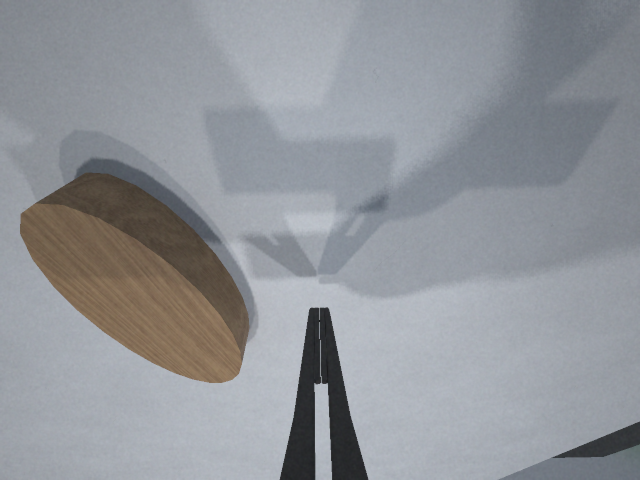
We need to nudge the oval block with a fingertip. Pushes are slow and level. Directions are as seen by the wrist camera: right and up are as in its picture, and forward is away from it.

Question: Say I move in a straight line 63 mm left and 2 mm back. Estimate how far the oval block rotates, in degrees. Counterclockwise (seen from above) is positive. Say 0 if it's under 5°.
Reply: 0
